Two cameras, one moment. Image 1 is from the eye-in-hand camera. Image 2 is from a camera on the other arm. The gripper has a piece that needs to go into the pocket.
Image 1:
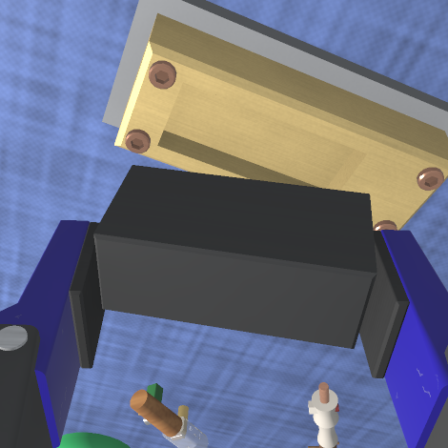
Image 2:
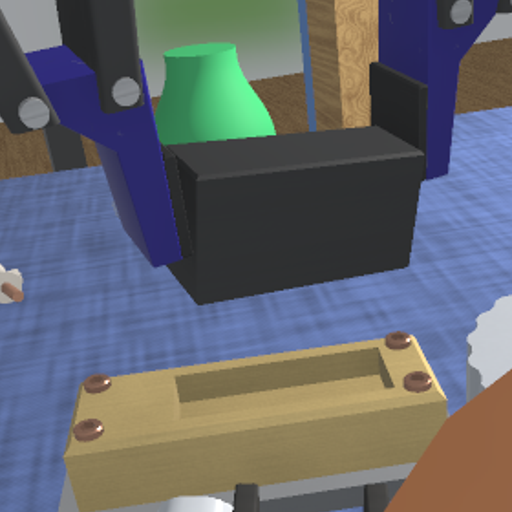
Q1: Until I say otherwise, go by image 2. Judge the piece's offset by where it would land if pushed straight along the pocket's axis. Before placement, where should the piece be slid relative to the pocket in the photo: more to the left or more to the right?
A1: It should be slid more to the left.

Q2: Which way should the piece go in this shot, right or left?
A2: It should go left.

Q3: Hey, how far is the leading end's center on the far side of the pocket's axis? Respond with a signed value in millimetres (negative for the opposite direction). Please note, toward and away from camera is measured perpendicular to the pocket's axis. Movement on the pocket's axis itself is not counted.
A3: -1

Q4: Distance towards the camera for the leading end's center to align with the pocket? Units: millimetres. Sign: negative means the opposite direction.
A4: -1

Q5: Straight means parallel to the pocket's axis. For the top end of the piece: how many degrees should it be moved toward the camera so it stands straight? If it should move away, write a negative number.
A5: -3°

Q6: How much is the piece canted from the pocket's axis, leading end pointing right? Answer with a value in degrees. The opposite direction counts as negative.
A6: -9

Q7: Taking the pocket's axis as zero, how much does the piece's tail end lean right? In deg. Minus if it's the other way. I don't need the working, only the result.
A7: +9

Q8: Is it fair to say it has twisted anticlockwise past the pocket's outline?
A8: Yes

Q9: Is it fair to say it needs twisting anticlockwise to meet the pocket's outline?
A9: No
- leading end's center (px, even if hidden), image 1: [244, 214]
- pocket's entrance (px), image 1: [261, 149]
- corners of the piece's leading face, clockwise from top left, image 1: [136, 166], [365, 194], [348, 260], [139, 231]
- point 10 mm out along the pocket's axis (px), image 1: [261, 172]
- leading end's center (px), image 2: [289, 268]
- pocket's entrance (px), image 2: [280, 381]
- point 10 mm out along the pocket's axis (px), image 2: [276, 345]
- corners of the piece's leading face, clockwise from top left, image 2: [169, 268], [363, 237], [404, 268], [199, 305]
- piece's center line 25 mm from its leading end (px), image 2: [295, 158]
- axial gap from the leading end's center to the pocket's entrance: 29 mm
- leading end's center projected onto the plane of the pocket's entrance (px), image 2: [301, 381]
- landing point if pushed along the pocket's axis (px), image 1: [245, 140]
